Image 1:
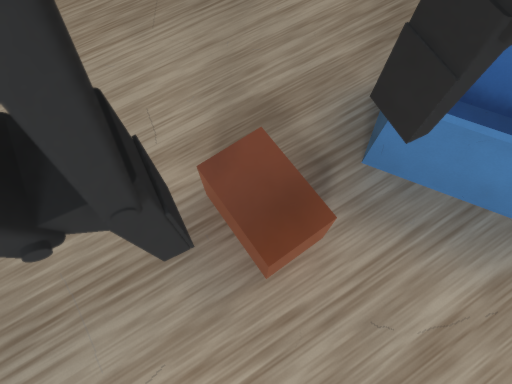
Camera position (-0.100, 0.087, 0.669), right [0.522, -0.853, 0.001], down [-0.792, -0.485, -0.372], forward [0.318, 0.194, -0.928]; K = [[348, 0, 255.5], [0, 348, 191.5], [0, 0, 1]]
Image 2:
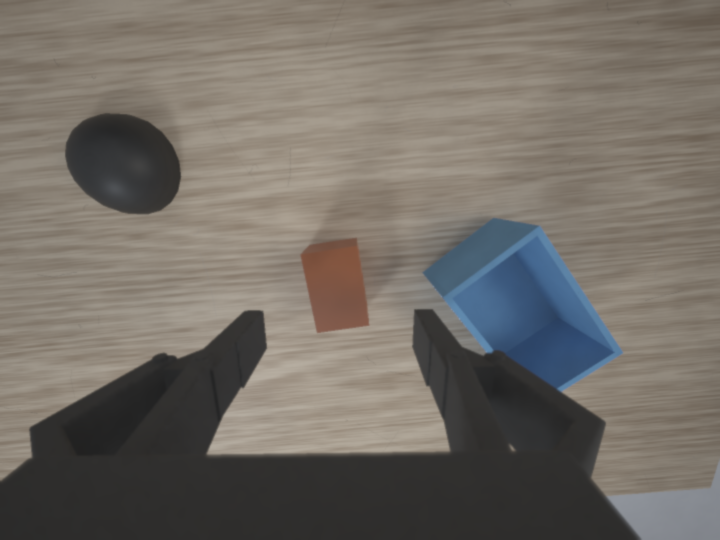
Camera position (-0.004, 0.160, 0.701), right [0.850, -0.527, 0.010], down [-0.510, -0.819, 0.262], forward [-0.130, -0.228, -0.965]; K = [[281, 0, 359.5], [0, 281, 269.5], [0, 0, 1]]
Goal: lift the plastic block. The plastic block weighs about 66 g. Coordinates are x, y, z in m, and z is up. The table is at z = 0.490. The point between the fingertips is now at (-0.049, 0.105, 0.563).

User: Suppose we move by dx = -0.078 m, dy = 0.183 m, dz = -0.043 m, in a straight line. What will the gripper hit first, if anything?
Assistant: Nothing

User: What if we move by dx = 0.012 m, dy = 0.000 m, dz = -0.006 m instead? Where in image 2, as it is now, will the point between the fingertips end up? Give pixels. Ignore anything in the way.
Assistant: (358, 313)

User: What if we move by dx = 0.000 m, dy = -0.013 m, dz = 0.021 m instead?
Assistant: (351, 370)

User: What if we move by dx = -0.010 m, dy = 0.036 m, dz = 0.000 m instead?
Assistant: (285, 284)

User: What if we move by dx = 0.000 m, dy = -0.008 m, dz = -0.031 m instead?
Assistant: (348, 316)

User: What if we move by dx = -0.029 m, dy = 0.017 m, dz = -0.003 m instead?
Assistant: (278, 327)

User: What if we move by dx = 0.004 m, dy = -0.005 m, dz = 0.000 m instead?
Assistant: (350, 331)

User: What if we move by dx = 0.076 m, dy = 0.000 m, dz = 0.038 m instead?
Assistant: (502, 278)

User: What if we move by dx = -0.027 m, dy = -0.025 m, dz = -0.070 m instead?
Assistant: (333, 329)
